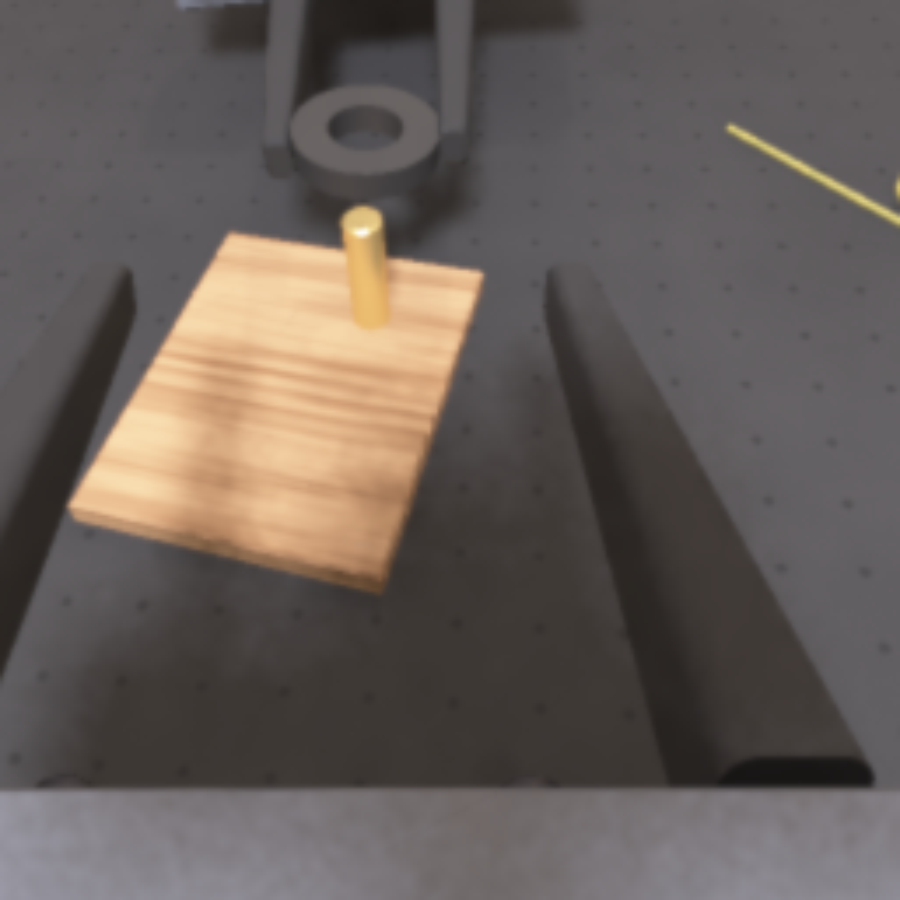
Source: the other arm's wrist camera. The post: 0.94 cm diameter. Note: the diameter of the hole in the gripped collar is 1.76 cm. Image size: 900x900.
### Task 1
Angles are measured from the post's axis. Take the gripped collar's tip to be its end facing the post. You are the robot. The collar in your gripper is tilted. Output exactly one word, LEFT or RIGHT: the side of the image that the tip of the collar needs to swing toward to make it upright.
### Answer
RIGHT
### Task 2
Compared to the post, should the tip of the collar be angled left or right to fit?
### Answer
Right.
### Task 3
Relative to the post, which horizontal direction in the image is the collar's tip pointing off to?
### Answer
Left
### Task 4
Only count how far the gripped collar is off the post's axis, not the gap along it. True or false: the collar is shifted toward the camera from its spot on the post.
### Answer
False
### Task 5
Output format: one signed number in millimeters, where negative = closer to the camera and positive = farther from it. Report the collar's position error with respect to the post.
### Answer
15
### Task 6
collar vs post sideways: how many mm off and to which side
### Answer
2 mm, right
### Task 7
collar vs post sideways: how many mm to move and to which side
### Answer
2 mm, left
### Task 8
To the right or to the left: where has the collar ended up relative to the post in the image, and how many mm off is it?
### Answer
To the right, 2 mm
